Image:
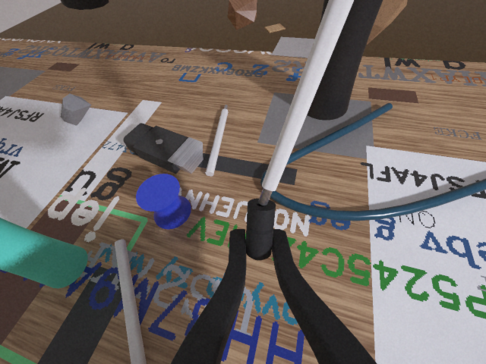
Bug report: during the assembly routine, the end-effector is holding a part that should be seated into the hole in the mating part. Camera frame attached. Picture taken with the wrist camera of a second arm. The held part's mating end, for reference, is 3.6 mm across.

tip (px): (262, 202)
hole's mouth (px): (261, 204)
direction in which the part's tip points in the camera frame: [-0.24, 0.82, 0.52]
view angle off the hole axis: 64°
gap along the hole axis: 2 mm
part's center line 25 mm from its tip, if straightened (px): (267, 135)
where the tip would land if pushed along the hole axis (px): (262, 207)
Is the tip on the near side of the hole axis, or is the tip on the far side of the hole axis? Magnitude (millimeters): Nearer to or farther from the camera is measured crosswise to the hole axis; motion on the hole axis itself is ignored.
near side, 3 mm
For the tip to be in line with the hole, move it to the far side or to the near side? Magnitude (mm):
far side, 3 mm
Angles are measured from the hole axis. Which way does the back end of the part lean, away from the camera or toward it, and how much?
Toward the camera, 10 degrees.
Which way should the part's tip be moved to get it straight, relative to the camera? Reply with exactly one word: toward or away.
toward
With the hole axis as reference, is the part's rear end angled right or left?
right
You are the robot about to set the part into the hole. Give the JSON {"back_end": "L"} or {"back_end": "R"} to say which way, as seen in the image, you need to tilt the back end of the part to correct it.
{"back_end": "L"}
